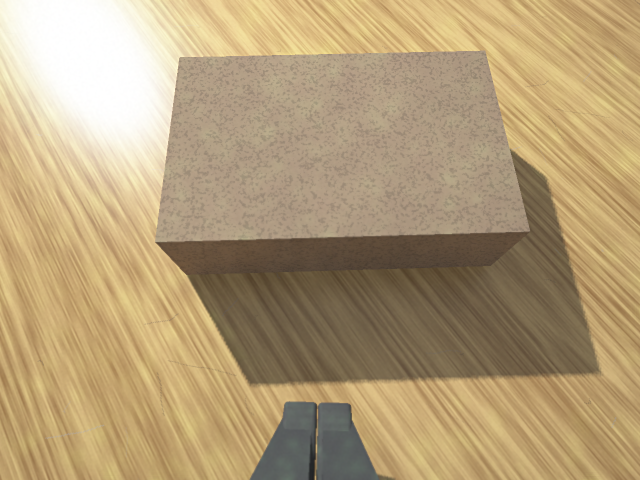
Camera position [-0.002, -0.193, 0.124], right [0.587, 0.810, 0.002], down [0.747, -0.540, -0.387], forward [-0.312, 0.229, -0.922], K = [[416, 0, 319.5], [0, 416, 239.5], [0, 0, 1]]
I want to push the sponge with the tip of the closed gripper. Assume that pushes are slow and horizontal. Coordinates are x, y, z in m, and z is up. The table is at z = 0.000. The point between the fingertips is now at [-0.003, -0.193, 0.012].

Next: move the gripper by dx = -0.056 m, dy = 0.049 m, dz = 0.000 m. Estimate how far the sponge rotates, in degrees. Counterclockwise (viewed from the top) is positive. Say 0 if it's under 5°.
0
